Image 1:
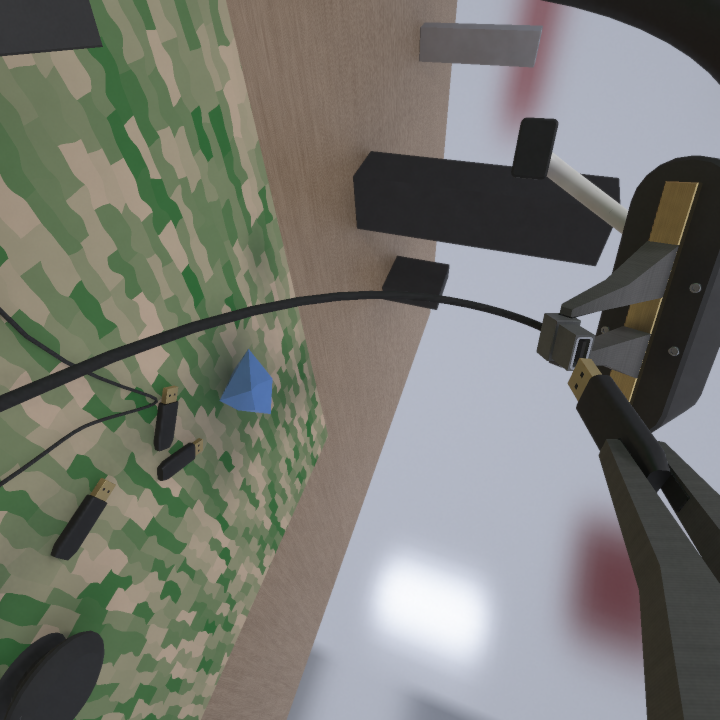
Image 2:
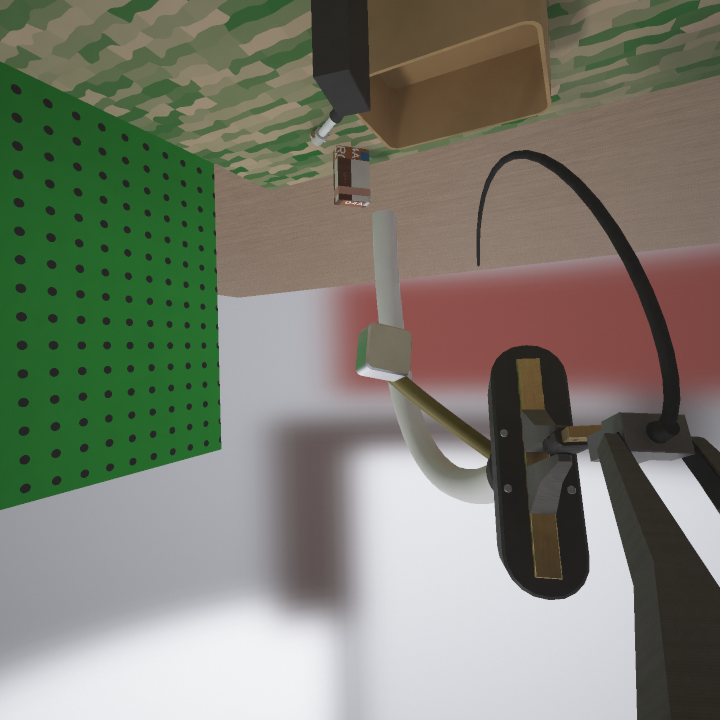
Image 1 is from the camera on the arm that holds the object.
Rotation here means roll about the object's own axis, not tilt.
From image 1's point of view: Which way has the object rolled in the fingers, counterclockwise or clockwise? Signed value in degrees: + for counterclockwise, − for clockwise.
-3
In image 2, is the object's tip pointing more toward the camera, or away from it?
toward
